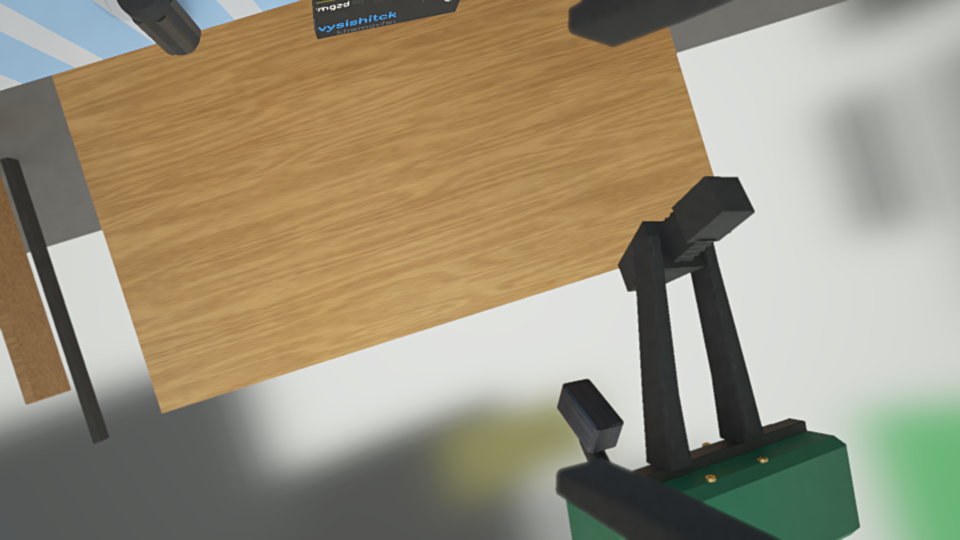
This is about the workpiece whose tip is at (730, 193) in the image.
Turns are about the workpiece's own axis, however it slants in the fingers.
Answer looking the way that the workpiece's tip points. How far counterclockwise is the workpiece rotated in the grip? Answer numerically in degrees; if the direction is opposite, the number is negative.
5
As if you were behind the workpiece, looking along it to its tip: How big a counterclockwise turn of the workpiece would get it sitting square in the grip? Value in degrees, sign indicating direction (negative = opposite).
-5
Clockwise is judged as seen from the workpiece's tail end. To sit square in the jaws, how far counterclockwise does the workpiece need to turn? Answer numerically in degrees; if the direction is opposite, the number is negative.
-5
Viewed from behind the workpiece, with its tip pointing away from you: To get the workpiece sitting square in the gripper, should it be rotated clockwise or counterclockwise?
clockwise
